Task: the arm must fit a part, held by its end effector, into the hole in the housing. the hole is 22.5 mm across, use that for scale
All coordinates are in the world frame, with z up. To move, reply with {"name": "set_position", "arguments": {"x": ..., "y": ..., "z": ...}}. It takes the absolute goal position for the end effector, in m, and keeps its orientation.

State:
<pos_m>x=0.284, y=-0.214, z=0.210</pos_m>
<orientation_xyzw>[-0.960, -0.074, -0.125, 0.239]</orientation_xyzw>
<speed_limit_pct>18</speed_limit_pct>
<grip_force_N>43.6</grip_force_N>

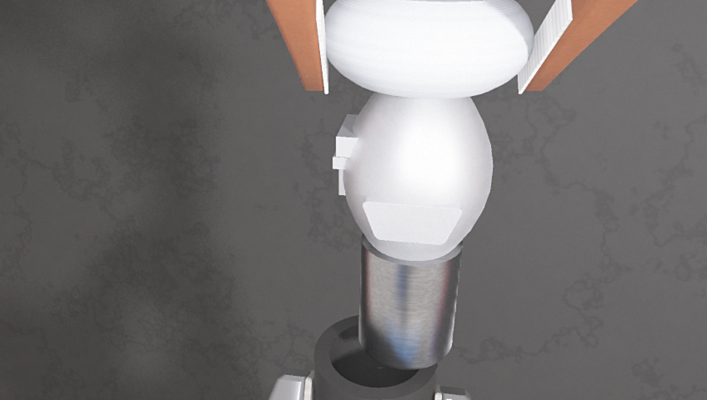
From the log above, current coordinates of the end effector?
x=0.284, y=-0.214, z=0.210
